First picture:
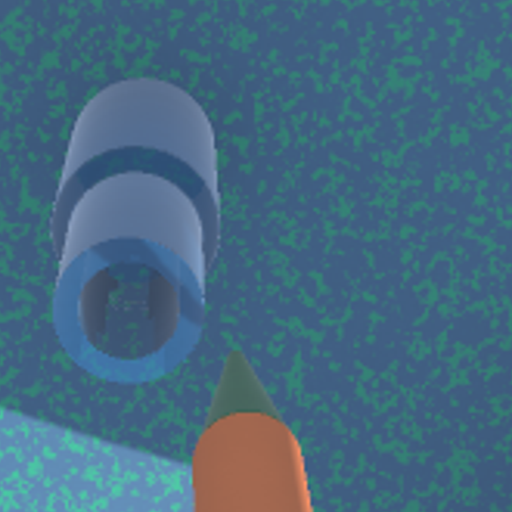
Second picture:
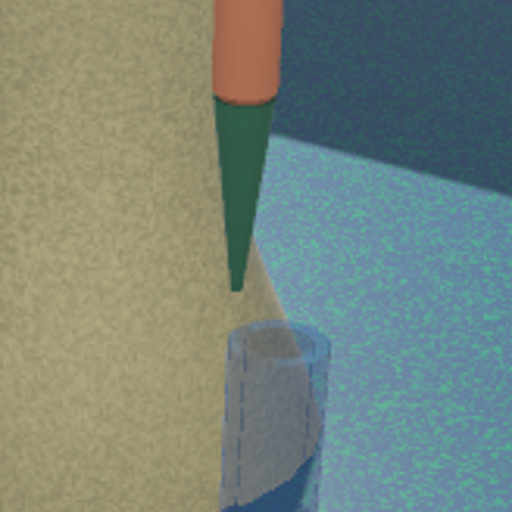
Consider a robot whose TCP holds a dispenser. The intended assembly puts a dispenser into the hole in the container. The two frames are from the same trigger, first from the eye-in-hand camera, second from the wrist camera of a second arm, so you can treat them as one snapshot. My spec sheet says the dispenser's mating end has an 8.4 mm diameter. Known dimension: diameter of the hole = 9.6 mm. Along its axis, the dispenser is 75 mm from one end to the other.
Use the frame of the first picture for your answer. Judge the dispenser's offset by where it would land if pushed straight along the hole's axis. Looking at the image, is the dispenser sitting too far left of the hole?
No

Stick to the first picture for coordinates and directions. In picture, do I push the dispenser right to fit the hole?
No

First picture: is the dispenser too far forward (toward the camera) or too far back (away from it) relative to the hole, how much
too far back, 3.6 mm

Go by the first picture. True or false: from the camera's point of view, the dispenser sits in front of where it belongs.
False

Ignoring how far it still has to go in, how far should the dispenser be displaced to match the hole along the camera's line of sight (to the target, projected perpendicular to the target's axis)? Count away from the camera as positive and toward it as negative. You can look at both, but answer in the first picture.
-3.6 mm
